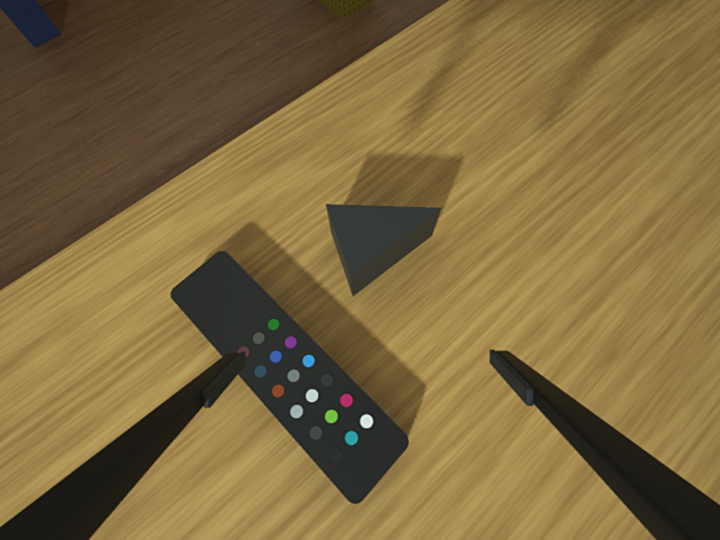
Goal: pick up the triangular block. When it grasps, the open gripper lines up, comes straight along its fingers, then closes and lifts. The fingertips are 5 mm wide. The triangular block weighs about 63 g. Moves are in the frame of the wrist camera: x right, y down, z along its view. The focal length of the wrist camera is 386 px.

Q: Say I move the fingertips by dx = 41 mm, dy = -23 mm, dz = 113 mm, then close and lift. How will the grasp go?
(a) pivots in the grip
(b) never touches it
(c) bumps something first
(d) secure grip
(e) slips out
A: c

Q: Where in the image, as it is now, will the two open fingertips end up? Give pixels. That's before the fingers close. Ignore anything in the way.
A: [358, 284] and [494, 283]

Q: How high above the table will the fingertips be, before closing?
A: 11 mm

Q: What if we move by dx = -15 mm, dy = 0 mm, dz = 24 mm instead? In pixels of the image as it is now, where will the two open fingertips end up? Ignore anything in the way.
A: [228, 345] and [436, 343]

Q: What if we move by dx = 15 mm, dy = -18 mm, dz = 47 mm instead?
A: [306, 300] and [488, 298]

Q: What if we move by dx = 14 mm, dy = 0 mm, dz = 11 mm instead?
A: [289, 351] and [515, 350]

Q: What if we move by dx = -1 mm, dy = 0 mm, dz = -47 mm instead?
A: [186, 401] and [551, 399]
